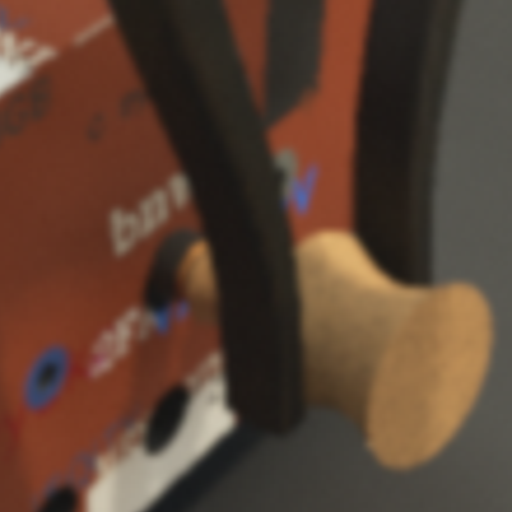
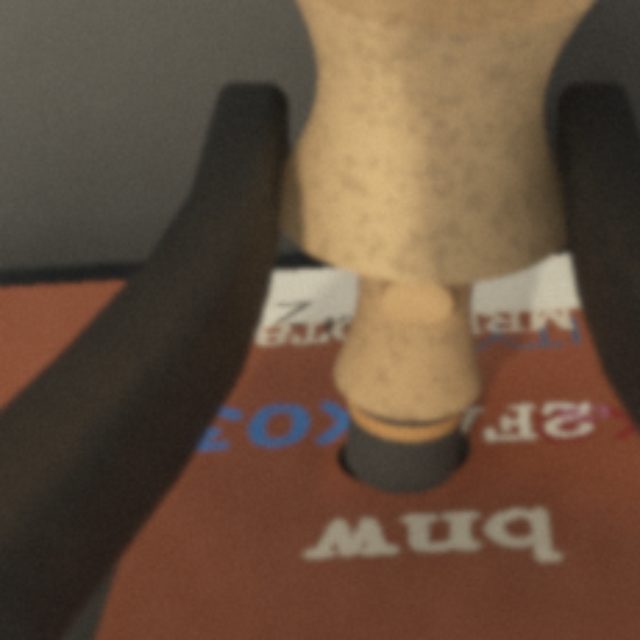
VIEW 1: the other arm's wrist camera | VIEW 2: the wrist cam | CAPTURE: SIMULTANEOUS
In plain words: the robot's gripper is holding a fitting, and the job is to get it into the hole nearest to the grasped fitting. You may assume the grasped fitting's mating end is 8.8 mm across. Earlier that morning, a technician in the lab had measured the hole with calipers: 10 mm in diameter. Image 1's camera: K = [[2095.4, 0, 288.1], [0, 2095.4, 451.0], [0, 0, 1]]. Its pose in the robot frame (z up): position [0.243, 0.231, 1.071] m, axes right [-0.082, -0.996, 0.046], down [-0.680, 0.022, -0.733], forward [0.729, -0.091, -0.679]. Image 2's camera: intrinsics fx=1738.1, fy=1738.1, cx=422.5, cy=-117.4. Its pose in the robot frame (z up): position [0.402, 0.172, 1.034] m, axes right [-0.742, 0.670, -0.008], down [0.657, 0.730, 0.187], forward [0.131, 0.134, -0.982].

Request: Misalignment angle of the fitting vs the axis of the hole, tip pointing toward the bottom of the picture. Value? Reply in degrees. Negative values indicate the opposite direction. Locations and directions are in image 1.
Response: 0

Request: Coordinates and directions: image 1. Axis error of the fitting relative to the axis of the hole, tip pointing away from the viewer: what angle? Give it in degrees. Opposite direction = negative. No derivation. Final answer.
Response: 11

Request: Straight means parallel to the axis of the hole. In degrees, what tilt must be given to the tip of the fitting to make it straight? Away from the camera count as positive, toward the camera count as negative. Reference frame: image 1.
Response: -11°

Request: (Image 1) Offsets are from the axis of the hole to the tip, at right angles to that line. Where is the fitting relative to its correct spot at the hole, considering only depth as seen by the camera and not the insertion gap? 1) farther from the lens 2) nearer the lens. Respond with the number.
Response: 2

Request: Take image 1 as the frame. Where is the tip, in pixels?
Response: (173, 260)

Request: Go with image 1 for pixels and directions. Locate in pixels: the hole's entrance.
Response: (167, 275)

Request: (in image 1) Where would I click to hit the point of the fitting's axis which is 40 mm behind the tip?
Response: (426, 375)

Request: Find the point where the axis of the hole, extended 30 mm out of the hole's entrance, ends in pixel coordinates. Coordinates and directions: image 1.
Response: (370, 368)

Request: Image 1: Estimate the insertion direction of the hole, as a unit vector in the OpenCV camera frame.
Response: [-0.83, -0.40, 0.38]

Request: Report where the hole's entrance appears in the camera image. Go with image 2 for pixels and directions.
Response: (403, 451)

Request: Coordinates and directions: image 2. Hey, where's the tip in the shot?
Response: (401, 459)

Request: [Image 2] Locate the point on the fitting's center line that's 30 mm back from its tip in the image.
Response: (429, 107)

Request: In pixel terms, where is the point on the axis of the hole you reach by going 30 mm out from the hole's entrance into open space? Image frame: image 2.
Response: (377, 86)

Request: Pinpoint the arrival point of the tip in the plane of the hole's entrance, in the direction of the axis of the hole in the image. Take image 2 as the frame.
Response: (402, 469)

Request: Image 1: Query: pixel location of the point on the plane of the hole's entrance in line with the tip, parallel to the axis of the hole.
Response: (168, 258)

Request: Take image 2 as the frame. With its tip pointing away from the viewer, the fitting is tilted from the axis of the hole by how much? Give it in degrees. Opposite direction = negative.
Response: 8

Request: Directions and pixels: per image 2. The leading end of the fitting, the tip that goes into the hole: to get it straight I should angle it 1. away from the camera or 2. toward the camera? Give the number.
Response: 2

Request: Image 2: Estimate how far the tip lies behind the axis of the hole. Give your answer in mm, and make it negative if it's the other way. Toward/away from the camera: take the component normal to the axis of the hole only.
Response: -2.8

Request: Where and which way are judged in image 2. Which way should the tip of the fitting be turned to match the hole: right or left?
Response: Right
